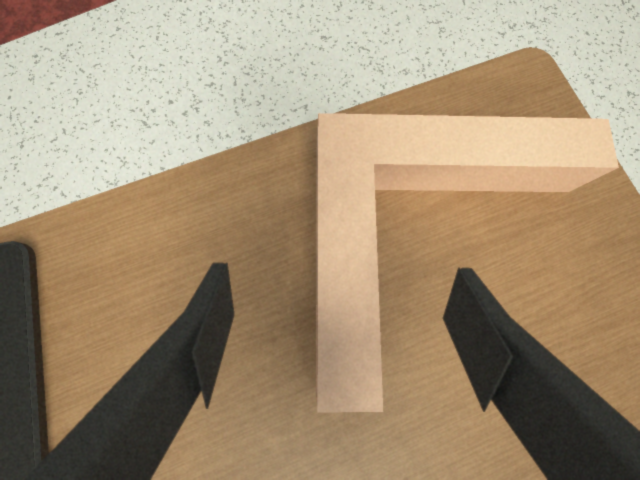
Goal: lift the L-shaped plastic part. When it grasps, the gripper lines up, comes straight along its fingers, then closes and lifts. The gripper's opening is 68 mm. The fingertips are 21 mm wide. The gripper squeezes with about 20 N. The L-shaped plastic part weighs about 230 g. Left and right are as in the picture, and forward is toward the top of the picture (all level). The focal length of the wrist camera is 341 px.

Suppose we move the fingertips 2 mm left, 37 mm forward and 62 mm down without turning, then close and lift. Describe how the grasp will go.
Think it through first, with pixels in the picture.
Open fingertips: (259, 227) and (392, 230)
Their height above the table: 23 mm
Way in: clear.
The fingers overlap it by 27 mm from their tips.
Width at the pads: 28 mm
Once gripped, the pads press on it head-on.
Weight: about 230 g
Center of mass: (409, 206)
The pads can hold that.
Answer: It's held firmly, and lifts cleanly.

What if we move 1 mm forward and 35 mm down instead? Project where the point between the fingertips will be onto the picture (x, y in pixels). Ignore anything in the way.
(333, 296)

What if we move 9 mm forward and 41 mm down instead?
(332, 278)

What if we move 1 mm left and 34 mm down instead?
(332, 298)

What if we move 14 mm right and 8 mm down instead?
(380, 294)

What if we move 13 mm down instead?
(338, 294)

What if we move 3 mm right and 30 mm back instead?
(354, 395)
